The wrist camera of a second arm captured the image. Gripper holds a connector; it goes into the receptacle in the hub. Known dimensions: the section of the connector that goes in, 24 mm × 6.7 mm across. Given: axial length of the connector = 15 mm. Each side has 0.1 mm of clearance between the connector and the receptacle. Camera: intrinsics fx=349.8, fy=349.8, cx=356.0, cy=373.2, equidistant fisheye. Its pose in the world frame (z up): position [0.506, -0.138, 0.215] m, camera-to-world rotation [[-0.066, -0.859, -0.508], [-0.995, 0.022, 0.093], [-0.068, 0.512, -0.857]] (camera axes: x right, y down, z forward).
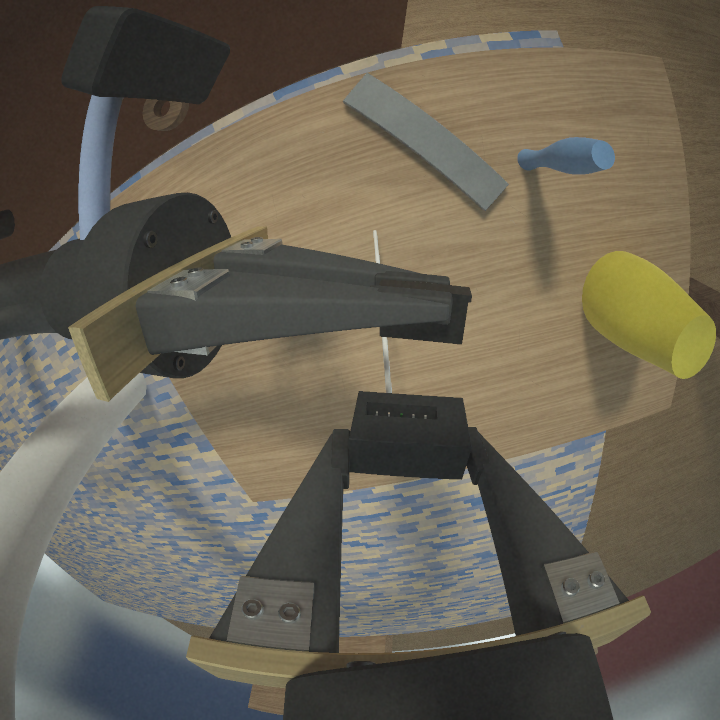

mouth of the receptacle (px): (401, 410)
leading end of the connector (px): (421, 335)
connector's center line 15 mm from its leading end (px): (425, 287)
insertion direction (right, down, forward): [0.01, 0.83, 0.55]
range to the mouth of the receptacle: 11.9 cm
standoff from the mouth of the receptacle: 29 mm
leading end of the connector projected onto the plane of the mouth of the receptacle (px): (413, 411)
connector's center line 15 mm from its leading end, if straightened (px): (425, 287)

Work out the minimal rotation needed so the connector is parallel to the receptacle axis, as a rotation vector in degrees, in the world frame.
[0, 0, 0]

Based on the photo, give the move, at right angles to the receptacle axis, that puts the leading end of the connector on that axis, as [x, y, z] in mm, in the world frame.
[0.2, 3.9, 0.0]

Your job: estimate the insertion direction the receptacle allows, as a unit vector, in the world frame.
[-1.00, 0.06, -0.05]

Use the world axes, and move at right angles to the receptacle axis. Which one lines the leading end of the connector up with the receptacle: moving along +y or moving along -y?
+y

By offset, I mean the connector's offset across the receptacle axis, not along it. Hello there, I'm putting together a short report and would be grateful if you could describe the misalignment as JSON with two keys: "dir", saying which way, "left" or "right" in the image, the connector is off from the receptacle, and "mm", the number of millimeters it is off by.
{"dir": "right", "mm": 4}

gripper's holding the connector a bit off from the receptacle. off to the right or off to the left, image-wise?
to the right

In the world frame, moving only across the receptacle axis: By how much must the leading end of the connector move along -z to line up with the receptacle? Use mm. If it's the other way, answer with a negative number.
0

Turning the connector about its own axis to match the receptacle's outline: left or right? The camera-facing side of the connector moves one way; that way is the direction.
right

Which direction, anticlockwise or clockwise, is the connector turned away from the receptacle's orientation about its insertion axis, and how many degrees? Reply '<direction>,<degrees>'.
clockwise,3.9
